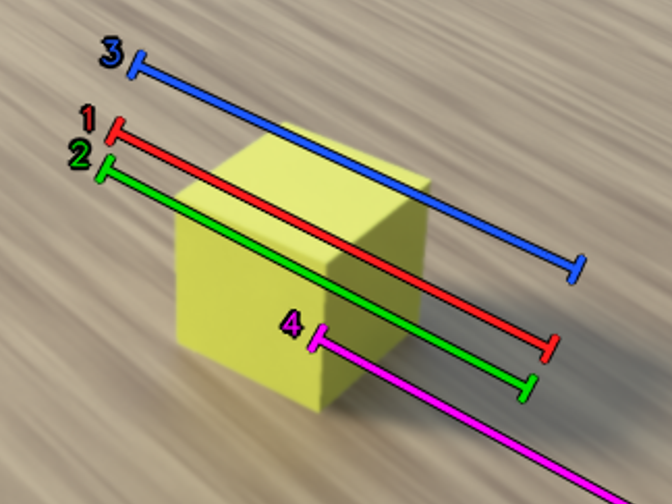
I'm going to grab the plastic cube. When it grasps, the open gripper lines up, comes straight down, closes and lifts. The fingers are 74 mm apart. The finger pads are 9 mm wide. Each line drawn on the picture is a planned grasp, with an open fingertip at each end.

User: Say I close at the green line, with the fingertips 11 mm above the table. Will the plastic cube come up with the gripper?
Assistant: Yes
